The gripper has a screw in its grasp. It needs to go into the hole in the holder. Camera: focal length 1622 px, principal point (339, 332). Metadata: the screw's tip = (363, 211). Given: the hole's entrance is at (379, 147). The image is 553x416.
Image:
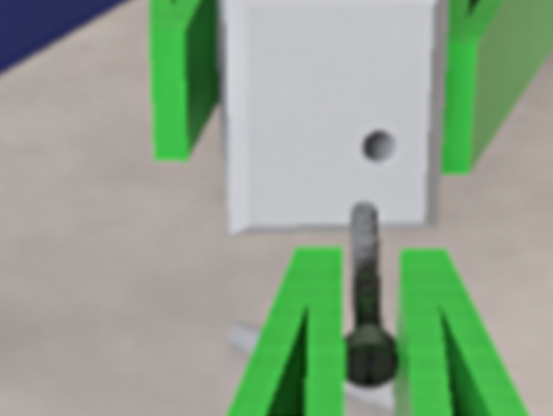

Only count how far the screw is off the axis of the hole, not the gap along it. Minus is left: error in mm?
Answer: -4 mm
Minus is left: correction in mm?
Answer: 4 mm
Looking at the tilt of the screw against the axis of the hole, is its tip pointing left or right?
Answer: right
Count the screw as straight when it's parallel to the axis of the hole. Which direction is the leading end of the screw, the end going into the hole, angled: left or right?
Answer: right
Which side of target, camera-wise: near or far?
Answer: Near.
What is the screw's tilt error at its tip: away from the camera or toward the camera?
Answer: The tip is off by 7° toward the camera.
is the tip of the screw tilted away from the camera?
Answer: no
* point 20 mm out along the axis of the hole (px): (401, 212)
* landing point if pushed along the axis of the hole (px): (339, 125)
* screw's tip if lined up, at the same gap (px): (409, 235)
